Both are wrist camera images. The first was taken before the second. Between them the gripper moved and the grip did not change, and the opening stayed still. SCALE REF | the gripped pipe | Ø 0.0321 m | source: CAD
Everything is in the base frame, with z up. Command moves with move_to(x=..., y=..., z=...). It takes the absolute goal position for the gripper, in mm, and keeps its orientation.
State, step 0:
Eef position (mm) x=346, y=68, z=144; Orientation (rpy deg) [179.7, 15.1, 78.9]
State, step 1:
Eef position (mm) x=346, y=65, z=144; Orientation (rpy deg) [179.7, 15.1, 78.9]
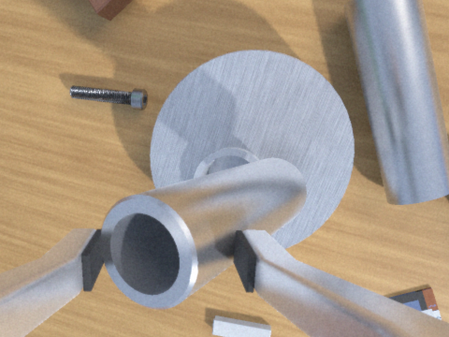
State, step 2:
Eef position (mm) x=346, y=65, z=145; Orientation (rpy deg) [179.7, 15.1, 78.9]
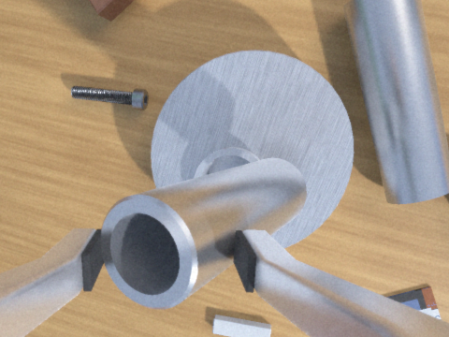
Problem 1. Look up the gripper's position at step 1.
x=346, y=65, z=144

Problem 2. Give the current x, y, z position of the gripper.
x=346, y=65, z=145

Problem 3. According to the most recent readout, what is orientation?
[179.7, 15.1, 78.9]
